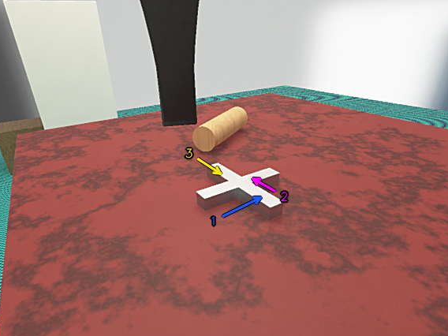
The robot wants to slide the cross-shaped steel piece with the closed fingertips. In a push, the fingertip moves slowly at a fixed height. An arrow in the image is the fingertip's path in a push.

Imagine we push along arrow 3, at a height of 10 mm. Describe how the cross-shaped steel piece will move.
It slides along with almost no turn.
